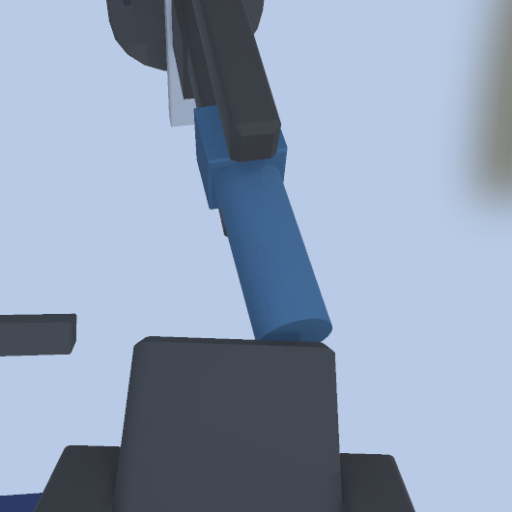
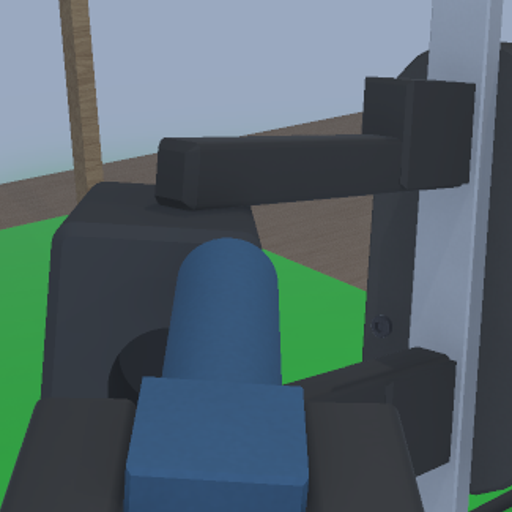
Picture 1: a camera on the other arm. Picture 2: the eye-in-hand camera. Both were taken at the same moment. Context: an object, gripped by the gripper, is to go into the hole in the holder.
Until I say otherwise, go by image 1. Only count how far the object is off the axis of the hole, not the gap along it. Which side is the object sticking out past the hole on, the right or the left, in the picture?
right
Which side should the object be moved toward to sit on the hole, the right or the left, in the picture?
left
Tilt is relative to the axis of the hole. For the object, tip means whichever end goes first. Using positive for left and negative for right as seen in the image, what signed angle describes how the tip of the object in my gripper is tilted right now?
-15.1°
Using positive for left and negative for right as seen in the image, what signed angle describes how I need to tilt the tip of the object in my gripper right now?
15.1°
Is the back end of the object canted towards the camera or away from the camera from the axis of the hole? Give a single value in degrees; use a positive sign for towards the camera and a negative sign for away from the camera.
-1.3
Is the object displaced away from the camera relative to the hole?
No
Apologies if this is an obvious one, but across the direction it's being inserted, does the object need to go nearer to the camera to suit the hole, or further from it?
further
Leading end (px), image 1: [295, 337]
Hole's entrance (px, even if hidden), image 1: [210, 360]
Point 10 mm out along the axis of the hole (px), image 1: [213, 309]
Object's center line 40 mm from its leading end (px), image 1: [242, 164]
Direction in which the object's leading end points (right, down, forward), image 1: [0.25, 0.80, -0.54]
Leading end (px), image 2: [227, 284]
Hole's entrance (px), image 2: [167, 387]
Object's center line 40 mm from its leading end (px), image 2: [216, 476]
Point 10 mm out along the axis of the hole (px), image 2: [165, 412]
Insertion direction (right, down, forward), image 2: [-0.06, 0.00, 1.00]
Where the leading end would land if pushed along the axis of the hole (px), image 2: [227, 281]
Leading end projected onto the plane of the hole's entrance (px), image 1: [295, 348]
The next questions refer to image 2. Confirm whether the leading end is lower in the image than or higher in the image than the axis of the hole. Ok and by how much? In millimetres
Higher, 14.3 mm
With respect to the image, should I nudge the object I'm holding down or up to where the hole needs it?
down
